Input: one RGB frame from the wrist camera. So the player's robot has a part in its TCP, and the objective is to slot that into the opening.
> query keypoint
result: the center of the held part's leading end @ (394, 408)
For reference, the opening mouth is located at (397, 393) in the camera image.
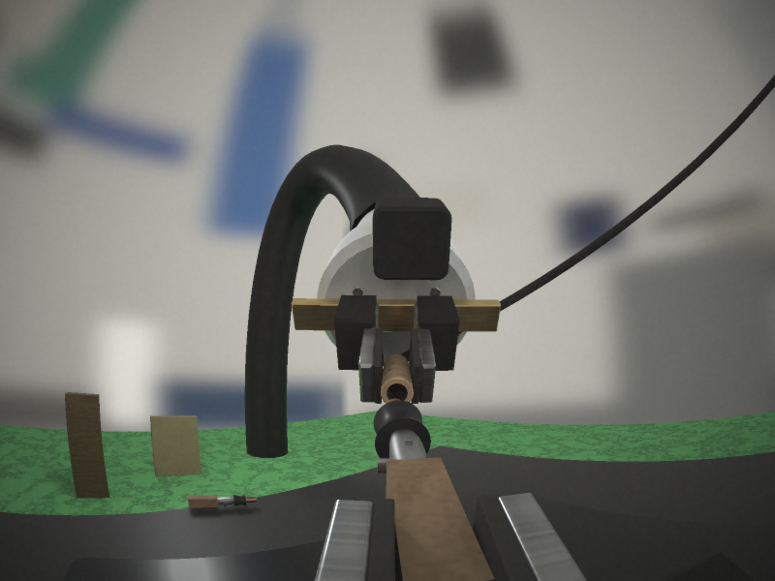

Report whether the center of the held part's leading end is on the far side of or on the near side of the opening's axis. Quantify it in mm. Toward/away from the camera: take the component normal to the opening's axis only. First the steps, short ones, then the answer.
Tip at (394, 408), opening at (397, 393)
Gap along the axis ≈ 11.6 mm
Pushed straight in, it lands at (394, 395)
Its miss has a component of 1.7 px to the far side
Scale that way ≈ 2.99 px/mm
Offset = 1.7 / 2.99 = 0.6 mm
=> 0.6 mm to the far side
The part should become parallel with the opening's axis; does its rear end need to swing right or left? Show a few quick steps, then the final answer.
Tip at (394, 408)
50 mm back along its center line: (421, 518)
If it were straight, that would be at (395, 519)
The difference has a component of 25.8 px right
At about 6.64 px/mm, that's 25.8 / 6.64 = 3.9 mm
Its rear end leans asin(3.9 / 50) = 4° that way, so its tip points left
=> left
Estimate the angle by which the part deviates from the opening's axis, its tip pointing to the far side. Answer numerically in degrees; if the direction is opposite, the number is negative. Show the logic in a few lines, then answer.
If it were straight, the part would be seen about 21° from end-on
It's seen about 21° from end-on
Its rear end leans 21 - 21 = 0°
=> 0
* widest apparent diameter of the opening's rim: 21 px
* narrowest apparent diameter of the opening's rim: 20 px
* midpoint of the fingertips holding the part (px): (432, 544)
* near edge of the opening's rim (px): (396, 383)
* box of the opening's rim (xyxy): [386, 383, 407, 403]
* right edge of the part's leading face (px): (405, 407)
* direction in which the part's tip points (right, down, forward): [-0.06, -0.03, 1.00]
